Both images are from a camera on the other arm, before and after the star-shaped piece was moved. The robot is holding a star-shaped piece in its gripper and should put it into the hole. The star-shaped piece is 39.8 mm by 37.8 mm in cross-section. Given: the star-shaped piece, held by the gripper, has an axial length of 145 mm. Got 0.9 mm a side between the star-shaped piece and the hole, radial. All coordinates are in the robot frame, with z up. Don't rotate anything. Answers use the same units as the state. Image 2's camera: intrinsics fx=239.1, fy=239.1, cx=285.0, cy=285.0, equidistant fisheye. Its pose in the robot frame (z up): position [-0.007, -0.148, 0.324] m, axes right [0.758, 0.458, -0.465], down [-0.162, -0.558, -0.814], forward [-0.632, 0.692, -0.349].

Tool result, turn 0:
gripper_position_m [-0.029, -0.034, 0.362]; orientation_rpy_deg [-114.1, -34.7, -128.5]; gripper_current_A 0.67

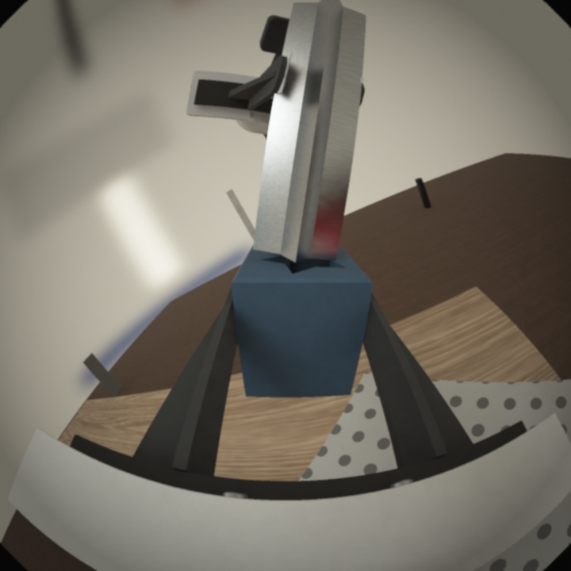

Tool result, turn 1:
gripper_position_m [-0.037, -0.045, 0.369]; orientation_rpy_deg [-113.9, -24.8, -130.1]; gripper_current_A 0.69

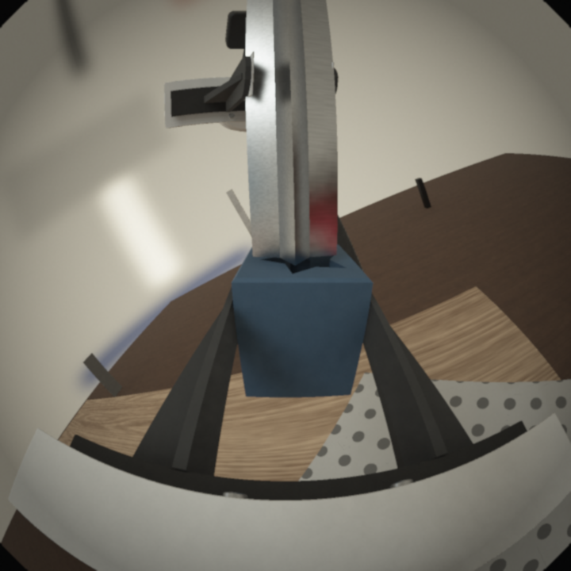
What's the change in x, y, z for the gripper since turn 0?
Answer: [-0.008, -0.011, 0.007]
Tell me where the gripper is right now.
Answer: [-0.037, -0.045, 0.369]
